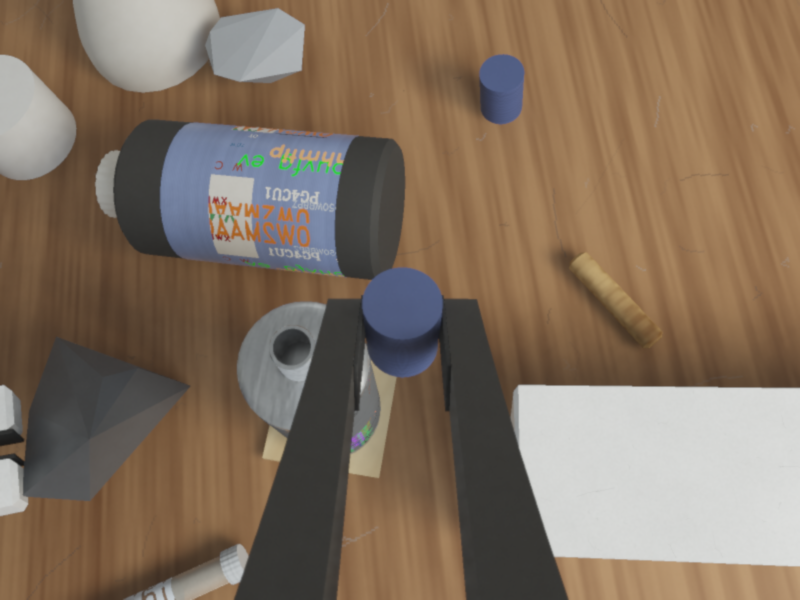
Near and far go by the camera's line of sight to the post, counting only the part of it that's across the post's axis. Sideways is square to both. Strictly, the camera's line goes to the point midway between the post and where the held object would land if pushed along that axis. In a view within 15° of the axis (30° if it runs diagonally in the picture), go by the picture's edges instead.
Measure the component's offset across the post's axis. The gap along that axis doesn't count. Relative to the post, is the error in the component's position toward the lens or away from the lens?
Toward the lens
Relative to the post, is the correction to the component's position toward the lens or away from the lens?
Away from the lens
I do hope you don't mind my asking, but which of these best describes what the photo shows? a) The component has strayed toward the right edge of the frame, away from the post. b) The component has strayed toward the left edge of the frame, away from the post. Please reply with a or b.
a
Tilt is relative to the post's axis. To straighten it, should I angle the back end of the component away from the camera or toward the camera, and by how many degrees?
Toward the camera, 8 degrees
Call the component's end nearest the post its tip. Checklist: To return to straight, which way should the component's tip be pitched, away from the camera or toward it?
The tip should be pitched 8° away from the camera.
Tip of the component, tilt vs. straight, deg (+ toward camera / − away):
8°
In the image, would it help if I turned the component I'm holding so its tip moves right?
Yes
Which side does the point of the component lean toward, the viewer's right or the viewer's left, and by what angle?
The viewer's left, 4°
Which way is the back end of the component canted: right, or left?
It's canted right.
